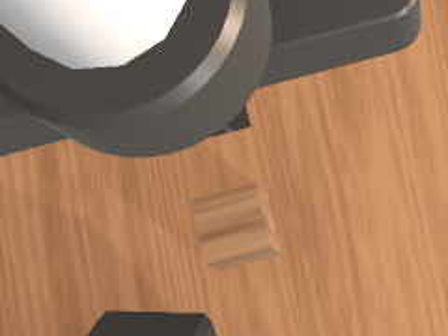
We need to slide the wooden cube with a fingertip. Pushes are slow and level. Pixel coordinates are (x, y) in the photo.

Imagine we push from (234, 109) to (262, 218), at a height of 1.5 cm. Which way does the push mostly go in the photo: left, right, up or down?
down

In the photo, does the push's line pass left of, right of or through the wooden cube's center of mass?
Right of it

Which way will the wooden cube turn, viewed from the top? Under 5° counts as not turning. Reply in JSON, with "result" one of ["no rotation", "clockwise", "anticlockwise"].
{"result": "clockwise"}
